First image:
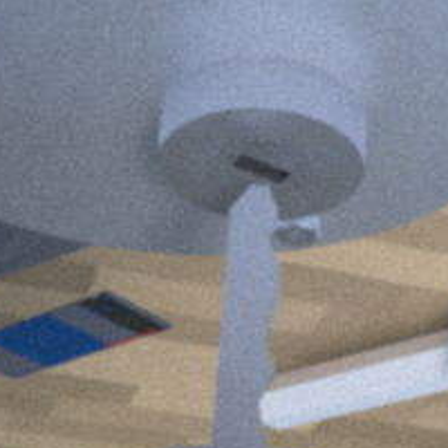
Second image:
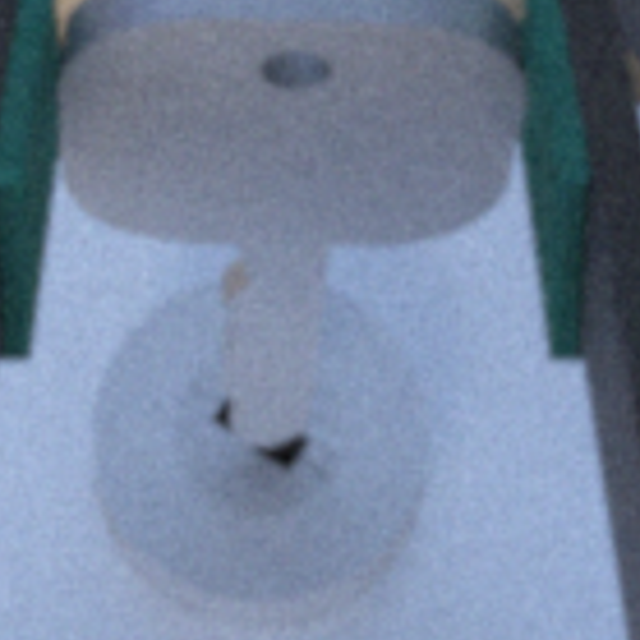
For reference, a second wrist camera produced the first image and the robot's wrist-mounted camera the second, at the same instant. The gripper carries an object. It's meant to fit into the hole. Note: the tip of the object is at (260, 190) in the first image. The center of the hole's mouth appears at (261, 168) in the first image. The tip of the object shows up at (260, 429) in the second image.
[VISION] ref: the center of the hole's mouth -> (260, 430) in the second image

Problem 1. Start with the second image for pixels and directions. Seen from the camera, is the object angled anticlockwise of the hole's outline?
Yes
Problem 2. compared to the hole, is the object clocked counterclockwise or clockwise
counterclockwise
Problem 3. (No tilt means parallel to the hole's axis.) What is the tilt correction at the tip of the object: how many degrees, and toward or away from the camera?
2° away from the camera
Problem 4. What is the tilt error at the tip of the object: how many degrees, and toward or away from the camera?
2° toward the camera
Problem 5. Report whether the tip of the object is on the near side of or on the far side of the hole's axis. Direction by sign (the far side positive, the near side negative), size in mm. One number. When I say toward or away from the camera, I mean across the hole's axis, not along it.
-1
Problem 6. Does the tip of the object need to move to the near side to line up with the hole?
no
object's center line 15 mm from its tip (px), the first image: (251, 313)
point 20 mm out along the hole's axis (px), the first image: (254, 328)
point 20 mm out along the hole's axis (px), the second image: (263, 316)
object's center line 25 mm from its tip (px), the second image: (275, 266)
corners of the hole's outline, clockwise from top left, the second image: (233, 388), (311, 440), (288, 472), (210, 419)
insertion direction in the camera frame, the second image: [-0.02, 0.60, 0.80]
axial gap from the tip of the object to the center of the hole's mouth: 4 mm
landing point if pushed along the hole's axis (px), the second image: (260, 448)
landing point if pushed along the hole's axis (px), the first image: (261, 162)
